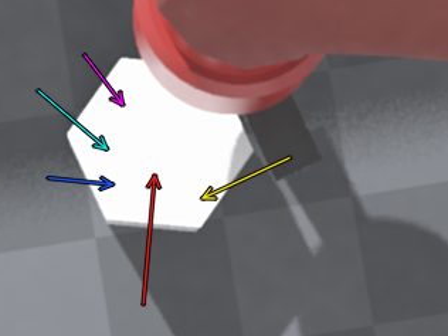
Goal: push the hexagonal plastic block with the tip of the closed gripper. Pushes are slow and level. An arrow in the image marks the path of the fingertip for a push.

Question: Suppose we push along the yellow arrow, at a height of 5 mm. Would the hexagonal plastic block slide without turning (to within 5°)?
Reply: No.
